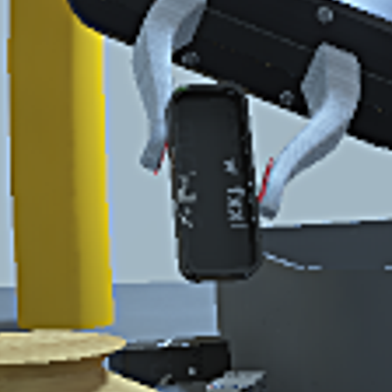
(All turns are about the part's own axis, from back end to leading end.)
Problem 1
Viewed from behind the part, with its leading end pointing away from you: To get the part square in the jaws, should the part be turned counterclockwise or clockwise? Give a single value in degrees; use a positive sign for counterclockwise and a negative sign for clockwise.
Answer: 27
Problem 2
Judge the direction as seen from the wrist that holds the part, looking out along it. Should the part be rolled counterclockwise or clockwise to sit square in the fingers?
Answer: counterclockwise
